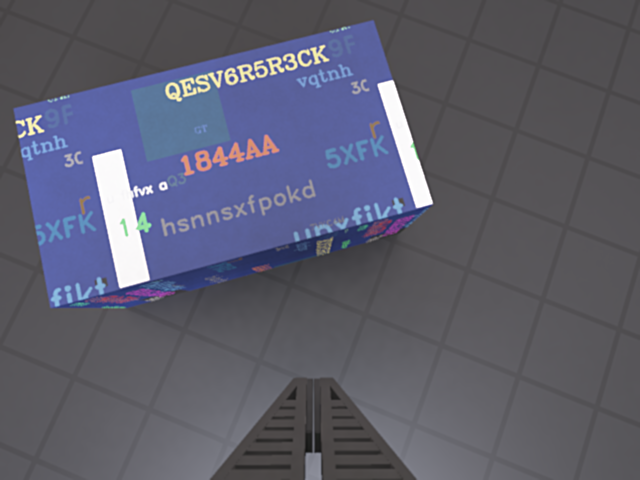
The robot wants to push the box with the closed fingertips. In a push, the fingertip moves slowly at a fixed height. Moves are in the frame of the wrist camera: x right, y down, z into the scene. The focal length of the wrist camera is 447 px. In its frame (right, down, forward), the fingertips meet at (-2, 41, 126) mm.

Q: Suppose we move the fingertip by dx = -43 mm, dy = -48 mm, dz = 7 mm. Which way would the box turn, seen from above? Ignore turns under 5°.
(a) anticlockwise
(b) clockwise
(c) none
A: b

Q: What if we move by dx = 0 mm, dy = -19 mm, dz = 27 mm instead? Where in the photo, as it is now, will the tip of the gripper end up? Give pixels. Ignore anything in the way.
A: (314, 305)

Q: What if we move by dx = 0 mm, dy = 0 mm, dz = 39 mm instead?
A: (315, 352)
